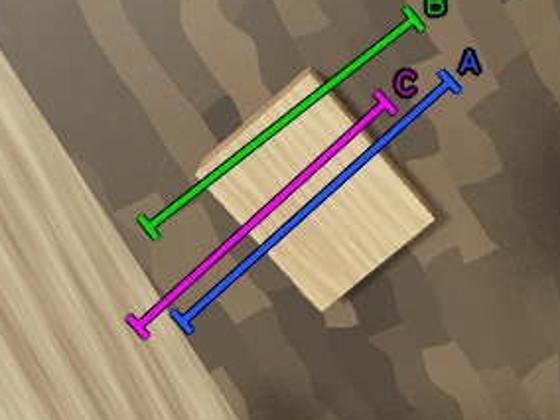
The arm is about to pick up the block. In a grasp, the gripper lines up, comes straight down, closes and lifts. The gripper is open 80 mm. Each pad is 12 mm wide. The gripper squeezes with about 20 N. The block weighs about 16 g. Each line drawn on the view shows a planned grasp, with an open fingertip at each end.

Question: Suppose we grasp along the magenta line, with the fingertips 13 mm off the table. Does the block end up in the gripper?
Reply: Yes.
